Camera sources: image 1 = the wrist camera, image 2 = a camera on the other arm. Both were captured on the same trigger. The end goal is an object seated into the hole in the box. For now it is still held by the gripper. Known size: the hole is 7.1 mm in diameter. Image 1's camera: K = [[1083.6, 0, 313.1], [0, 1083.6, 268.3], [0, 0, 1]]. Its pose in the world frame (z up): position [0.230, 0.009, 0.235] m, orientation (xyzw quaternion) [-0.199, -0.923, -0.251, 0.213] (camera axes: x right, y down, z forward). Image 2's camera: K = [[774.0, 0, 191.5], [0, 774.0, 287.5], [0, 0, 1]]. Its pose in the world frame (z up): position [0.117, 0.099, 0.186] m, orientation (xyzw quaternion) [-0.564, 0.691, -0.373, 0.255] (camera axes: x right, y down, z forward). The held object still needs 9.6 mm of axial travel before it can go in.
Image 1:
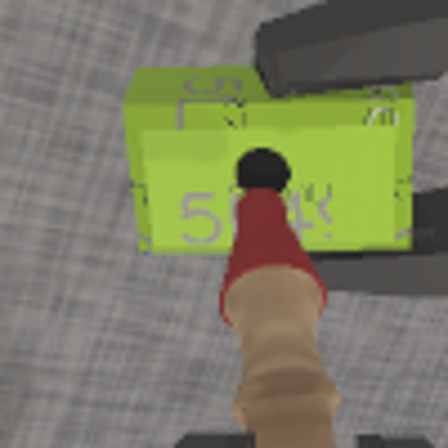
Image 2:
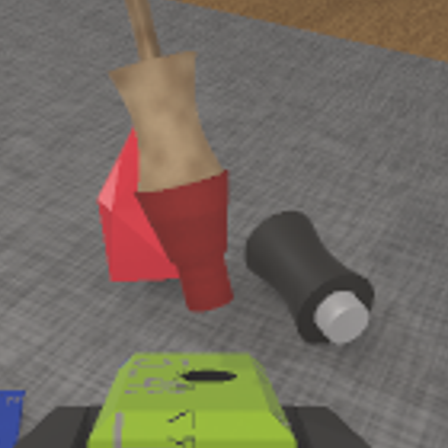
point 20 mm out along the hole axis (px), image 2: [208, 223]
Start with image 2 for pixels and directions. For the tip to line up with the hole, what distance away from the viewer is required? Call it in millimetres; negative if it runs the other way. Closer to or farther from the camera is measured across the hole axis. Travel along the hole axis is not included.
0
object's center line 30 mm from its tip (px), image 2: [153, 70]
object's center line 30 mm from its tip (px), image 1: [285, 397]
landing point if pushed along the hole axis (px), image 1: [264, 171]
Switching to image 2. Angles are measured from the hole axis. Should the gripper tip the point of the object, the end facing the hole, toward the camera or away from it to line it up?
Toward the camera
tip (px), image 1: [260, 206]
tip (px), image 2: [210, 303]
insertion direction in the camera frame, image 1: [0.01, -0.52, 0.86]
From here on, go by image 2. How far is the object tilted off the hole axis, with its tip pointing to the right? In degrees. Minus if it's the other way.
13
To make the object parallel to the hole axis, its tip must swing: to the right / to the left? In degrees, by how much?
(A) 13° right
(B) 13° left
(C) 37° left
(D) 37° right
B
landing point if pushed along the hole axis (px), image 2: [210, 376]
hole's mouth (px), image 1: [262, 173]
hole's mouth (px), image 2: [208, 376]
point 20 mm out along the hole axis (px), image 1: [254, 250]
